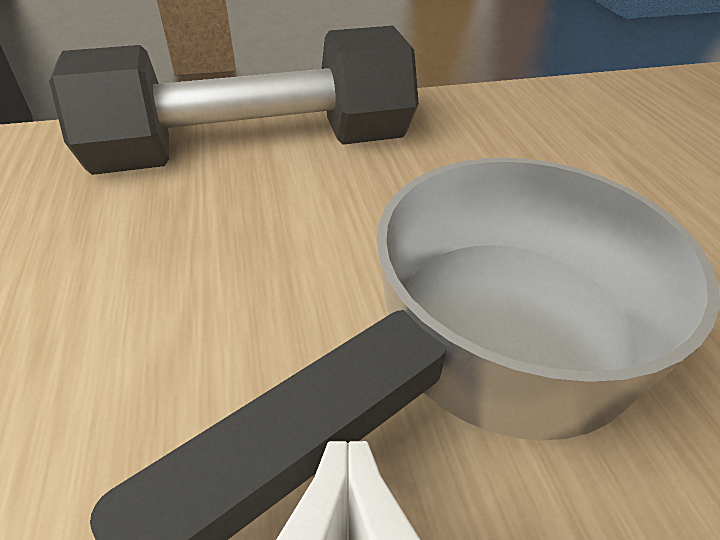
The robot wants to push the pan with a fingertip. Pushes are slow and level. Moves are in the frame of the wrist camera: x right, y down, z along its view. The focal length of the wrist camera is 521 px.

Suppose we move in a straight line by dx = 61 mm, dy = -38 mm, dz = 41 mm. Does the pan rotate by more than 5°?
Yes

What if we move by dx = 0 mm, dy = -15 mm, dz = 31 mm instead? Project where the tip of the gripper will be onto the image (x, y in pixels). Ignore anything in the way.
(350, 395)

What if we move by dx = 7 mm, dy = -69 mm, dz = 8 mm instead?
(376, 214)

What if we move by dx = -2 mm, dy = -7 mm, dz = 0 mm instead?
(338, 456)

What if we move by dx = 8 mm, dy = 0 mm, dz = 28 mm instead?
(376, 446)
